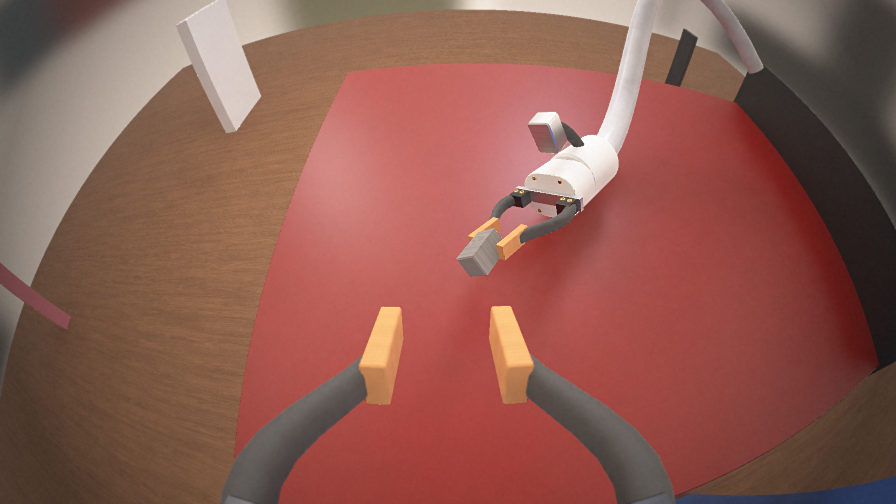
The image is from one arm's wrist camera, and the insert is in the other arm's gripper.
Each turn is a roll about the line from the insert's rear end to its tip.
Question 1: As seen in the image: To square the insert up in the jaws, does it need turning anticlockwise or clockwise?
Clockwise
